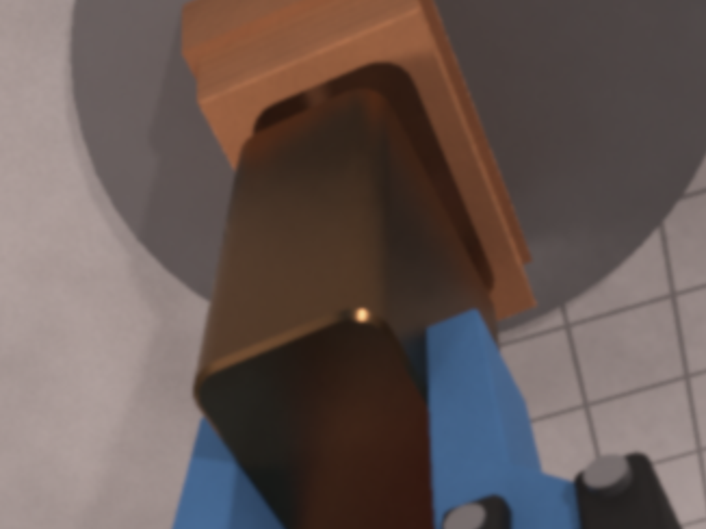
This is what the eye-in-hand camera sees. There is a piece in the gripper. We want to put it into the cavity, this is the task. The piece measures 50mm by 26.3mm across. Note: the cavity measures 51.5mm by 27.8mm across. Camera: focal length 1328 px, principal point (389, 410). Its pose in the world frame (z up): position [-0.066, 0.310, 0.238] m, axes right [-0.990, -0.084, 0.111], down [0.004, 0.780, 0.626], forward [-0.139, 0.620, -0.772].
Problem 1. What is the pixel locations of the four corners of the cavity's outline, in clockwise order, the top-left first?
(239, 117), (400, 49), (503, 296), (361, 351)

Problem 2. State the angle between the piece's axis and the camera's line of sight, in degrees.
30°

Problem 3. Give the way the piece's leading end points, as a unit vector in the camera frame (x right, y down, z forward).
[0.00, -0.61, 0.80]

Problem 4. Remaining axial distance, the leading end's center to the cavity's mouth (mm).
9 mm

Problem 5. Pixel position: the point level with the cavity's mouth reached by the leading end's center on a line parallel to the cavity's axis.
(366, 210)

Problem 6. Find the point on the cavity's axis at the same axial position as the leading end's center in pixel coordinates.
(385, 240)

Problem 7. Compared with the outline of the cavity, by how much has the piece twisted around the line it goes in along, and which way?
Anticlockwise, 4°.

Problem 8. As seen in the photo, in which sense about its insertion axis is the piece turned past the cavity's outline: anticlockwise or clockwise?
anticlockwise

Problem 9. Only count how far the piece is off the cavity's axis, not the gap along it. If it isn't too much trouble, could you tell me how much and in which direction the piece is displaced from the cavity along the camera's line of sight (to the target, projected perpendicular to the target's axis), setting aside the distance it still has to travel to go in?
1 mm toward the camera

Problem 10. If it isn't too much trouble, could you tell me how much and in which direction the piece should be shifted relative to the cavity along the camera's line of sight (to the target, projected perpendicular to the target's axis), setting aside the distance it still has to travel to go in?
1 mm away from the camera

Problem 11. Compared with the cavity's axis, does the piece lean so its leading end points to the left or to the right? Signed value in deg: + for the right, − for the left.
+6

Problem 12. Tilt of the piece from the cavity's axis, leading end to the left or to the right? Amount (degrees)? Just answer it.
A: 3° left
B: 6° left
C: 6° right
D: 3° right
C

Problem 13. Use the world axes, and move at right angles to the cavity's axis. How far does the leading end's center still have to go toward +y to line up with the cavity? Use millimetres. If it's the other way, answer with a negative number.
0

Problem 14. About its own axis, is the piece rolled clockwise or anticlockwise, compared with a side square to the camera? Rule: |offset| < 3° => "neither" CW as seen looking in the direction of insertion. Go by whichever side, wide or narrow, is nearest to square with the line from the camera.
Anticlockwise

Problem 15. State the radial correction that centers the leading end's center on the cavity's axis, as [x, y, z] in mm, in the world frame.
[-2.2, 0.3, 0.0]

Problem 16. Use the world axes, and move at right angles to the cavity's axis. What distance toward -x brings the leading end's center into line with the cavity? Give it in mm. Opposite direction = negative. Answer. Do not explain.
+2

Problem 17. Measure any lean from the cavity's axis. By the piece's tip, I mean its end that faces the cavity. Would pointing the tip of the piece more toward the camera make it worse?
No

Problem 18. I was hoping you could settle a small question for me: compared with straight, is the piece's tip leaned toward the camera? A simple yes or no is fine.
No

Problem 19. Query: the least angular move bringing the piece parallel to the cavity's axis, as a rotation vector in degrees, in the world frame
[-1, -7, 0]
